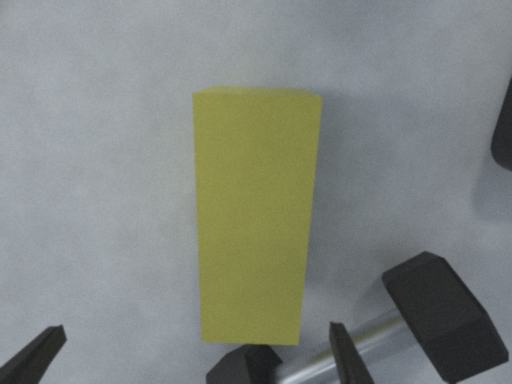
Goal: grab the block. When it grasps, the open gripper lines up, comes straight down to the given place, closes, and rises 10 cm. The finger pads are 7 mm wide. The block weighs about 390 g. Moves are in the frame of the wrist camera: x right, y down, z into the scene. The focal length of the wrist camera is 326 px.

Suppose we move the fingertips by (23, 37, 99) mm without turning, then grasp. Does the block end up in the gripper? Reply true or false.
false

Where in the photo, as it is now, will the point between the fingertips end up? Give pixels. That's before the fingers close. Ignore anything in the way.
(261, 322)

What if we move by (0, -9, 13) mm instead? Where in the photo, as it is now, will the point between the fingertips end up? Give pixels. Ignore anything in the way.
(202, 292)

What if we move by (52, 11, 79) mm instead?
(312, 291)

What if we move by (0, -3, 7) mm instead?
(199, 312)

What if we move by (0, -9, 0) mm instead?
(196, 302)

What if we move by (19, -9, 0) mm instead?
(251, 304)

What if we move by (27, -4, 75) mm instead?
(267, 266)
